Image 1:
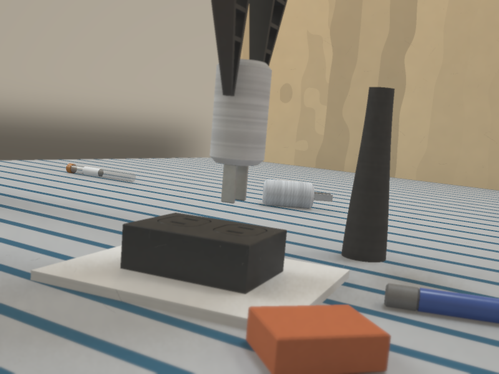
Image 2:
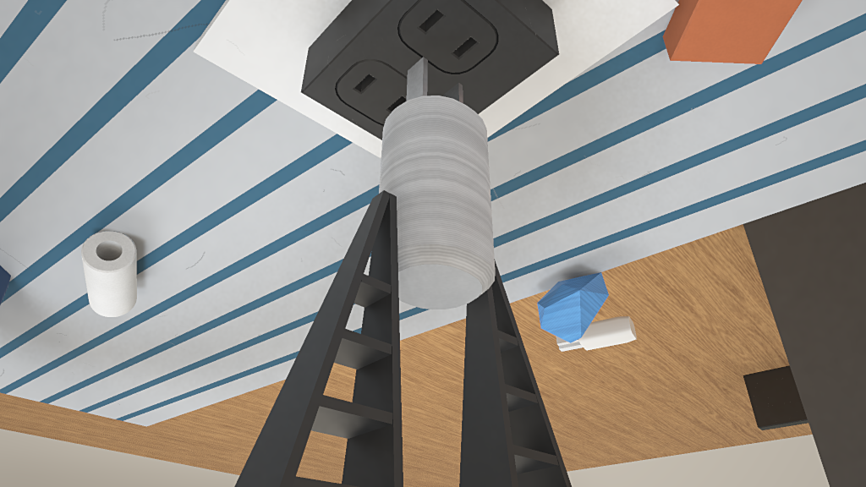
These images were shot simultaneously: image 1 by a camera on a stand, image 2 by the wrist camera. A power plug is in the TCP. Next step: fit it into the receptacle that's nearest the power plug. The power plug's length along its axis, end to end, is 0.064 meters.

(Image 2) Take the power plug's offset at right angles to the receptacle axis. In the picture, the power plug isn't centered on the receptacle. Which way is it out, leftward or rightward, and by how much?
Leftward, 3.6 mm

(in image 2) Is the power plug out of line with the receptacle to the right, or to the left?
left

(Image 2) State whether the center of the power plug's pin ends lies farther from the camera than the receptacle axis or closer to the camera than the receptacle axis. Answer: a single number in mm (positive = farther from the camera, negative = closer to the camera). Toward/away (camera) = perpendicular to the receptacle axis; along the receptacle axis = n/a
3.3

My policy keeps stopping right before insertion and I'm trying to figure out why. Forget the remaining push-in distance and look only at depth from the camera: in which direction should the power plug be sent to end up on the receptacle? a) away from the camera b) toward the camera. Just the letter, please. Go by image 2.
b
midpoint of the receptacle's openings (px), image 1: (240, 230)
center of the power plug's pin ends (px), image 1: (233, 201)
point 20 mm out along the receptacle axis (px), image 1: (244, 187)
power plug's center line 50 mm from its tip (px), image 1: (242, 93)
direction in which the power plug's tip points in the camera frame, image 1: [-0.08, 0.99, 0.12]
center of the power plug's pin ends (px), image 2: (435, 77)
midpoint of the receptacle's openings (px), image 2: (448, 35)
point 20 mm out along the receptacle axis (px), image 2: (449, 86)
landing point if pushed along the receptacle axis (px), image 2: (435, 45)
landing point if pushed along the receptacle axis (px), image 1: (231, 228)
